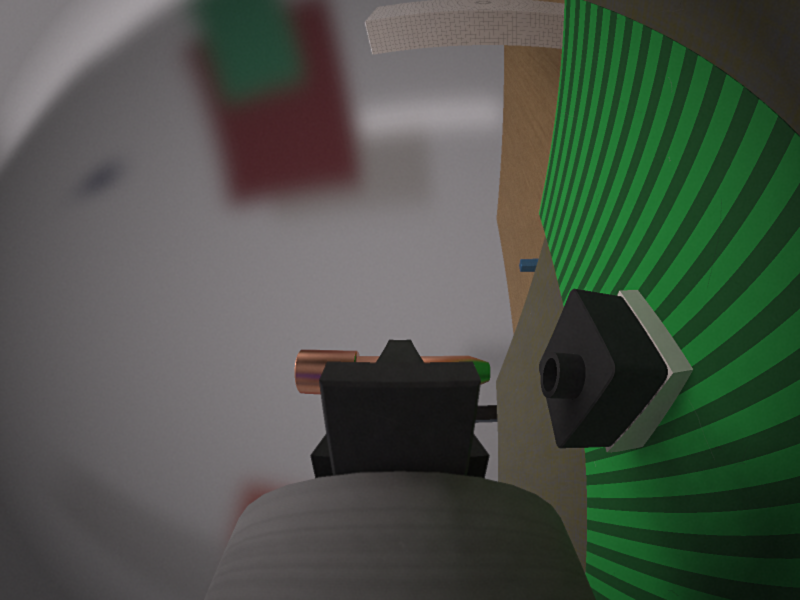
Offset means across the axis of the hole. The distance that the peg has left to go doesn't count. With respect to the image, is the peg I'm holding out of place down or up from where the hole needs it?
down
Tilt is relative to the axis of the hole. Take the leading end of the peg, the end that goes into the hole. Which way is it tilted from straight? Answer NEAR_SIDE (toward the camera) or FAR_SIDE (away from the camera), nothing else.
FAR_SIDE
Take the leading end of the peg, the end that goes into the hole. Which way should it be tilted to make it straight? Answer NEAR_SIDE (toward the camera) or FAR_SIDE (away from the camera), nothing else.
NEAR_SIDE
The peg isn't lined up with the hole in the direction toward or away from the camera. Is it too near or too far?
Too near
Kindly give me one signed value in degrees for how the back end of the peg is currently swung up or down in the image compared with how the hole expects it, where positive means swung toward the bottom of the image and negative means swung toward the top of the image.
+7.5°
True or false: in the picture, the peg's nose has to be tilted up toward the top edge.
False
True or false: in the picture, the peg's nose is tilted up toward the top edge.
True
